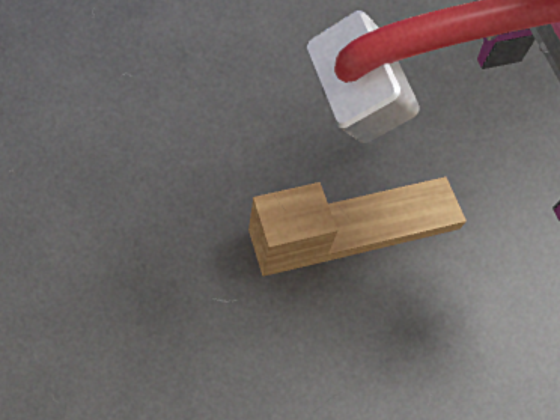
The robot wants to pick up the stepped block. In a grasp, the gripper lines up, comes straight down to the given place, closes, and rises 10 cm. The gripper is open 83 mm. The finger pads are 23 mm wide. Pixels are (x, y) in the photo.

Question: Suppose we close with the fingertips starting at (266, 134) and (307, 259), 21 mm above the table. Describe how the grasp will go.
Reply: It's held firmly, and lifts cleanly.
